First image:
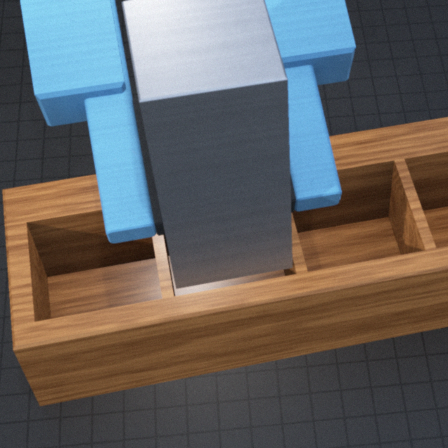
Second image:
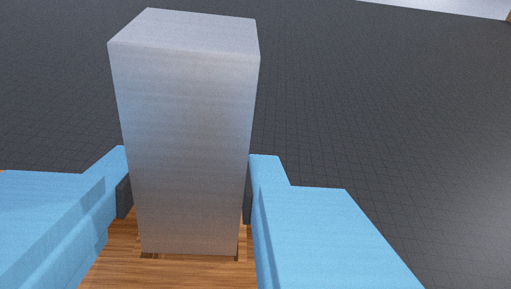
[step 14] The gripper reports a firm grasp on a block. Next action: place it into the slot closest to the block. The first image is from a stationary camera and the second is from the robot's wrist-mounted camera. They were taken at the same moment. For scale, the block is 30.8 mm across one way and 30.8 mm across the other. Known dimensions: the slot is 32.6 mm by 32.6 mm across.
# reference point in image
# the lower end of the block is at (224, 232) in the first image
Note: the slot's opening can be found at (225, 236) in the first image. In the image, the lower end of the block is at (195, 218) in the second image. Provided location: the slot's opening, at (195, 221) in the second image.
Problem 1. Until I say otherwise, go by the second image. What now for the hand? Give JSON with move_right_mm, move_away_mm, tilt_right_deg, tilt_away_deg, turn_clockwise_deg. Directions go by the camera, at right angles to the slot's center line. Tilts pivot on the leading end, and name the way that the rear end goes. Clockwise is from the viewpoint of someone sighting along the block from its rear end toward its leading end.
{"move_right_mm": 0.0, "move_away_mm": 0.0, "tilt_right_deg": 0, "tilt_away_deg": 0, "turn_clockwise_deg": 0}
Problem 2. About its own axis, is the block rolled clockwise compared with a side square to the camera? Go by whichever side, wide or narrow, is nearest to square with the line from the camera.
Yes
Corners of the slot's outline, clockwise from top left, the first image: (157, 200), (272, 180), (296, 274), (174, 296)
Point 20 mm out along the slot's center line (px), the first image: (219, 189)
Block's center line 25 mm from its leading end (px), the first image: (218, 173)
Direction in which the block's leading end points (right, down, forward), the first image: [-0.02, 0.57, 0.82]
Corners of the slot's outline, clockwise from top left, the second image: (160, 189), (238, 193), (238, 261), (139, 258)
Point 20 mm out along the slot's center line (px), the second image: (195, 182)
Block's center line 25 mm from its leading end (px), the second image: (195, 167)
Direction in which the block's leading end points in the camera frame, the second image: [-0.11, 0.81, 0.58]
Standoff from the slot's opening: 2 mm
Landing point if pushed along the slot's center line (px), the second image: (195, 221)
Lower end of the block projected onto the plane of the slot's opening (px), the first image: (225, 236)
